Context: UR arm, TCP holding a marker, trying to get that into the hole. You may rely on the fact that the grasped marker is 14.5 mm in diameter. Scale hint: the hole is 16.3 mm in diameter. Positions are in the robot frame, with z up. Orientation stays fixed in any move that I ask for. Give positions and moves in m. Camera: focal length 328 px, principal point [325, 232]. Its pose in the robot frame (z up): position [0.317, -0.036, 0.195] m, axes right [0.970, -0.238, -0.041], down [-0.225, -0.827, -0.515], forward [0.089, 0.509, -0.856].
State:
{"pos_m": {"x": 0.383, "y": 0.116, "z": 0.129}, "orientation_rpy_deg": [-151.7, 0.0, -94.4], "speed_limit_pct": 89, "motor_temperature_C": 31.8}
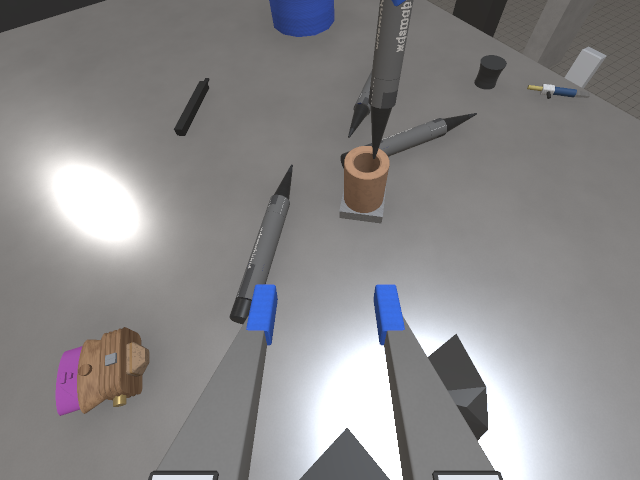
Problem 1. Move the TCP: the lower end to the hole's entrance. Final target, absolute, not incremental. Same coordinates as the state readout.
{"x": 0.378, "y": 0.116, "z": 0.128}
